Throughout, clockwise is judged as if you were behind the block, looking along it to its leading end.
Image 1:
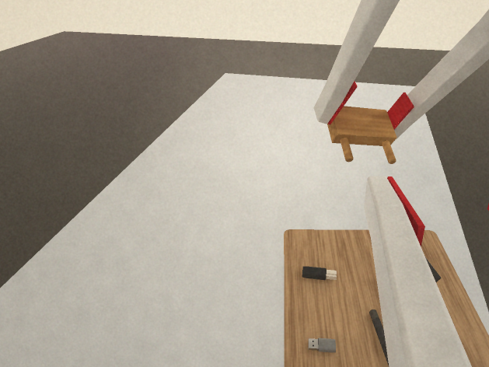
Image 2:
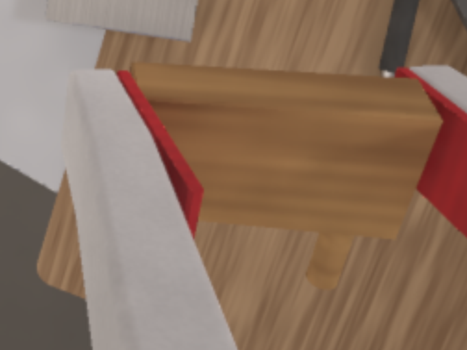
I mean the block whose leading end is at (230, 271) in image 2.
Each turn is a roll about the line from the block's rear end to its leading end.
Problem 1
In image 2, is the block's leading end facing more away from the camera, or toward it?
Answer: away
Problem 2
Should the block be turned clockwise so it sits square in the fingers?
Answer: no
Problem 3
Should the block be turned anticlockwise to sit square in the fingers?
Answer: yes
